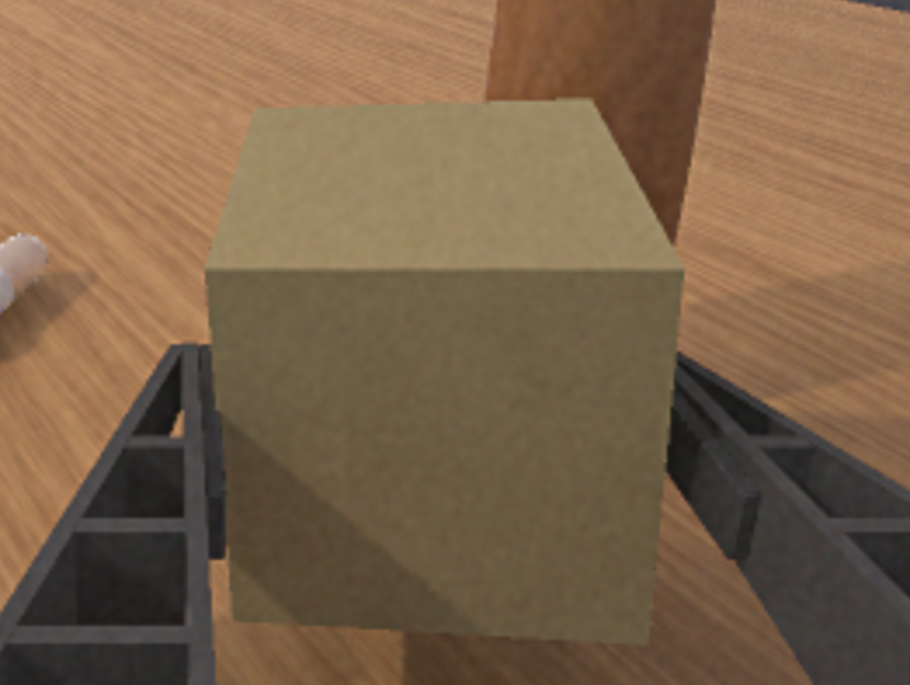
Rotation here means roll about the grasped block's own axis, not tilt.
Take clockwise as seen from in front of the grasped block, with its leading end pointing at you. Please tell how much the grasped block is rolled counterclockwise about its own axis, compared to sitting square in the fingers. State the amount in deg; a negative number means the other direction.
-4.8
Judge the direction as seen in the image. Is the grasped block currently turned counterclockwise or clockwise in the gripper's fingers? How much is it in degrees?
4.8° counterclockwise
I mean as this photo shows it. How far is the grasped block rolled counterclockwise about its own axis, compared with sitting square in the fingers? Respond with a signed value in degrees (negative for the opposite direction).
4.8
